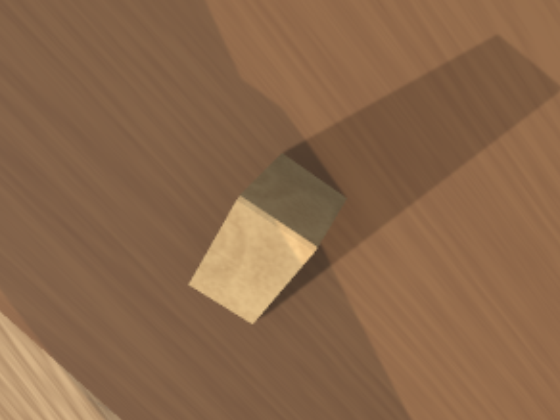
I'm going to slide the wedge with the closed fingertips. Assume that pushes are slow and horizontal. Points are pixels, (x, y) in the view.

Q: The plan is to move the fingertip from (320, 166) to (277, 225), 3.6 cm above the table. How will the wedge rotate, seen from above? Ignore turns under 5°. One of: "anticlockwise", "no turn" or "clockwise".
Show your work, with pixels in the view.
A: In the view, it goes mostly down.
The center of mass is at (269, 238). Projected to the push's height, it's at (253, 257).
The push's line passes through the center of mass.
Pushing down, through the center of mass, slides it with almost no turn.
Answer: no turn
